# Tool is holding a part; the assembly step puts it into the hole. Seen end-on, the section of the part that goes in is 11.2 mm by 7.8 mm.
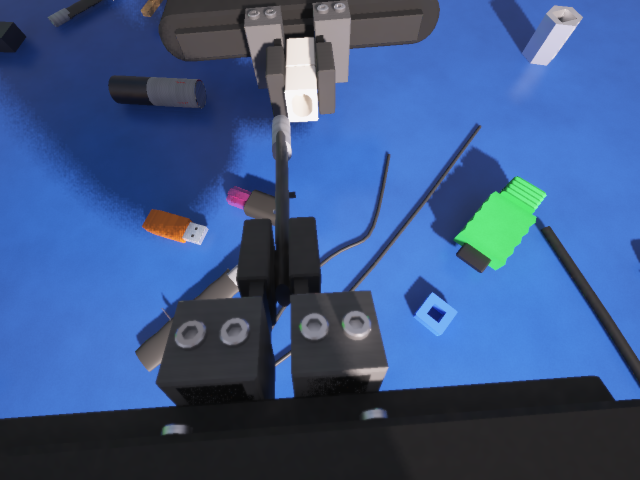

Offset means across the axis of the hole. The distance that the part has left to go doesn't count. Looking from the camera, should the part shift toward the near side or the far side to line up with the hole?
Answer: Near side

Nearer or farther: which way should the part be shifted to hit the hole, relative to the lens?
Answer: Nearer

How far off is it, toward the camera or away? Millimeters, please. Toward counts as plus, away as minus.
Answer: -2 mm

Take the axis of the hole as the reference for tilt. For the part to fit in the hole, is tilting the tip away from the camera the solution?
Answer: No

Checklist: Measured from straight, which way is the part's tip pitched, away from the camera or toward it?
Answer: The tip is pitched 8° away from the camera.

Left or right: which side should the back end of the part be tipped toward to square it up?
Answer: Left

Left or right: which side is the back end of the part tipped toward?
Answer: Right

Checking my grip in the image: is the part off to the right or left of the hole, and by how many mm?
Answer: Left, 9 mm

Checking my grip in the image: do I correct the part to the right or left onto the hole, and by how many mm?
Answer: Right, 9 mm
